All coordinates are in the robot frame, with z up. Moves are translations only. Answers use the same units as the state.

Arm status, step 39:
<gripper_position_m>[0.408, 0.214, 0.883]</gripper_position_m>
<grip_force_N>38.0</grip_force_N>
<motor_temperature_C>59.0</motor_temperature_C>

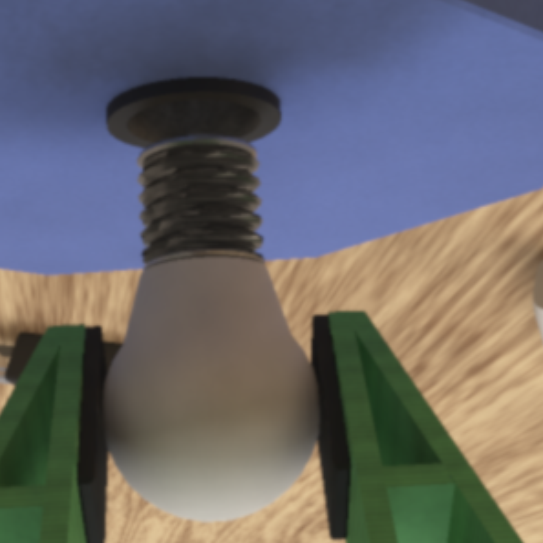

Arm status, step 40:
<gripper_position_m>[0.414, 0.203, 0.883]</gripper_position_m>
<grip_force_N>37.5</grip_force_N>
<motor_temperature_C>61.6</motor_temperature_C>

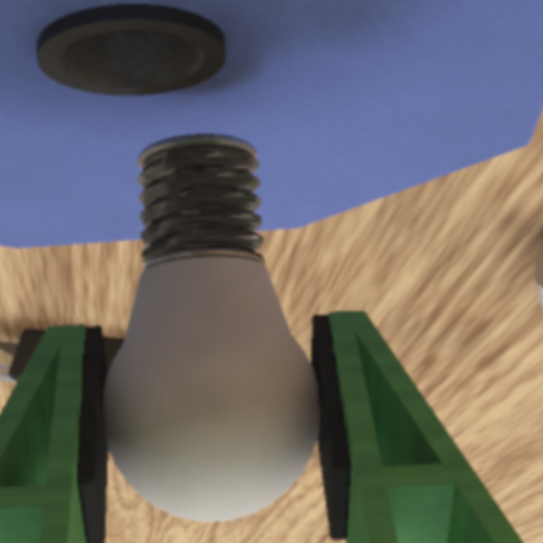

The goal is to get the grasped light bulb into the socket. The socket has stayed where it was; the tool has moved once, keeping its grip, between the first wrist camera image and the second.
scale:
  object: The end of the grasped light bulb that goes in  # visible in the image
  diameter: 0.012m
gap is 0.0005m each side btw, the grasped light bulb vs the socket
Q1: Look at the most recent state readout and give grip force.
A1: 37.5 N

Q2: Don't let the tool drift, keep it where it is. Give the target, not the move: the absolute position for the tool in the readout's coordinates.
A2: [0.414, 0.203, 0.883]

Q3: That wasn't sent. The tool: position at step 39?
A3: [0.408, 0.214, 0.883]
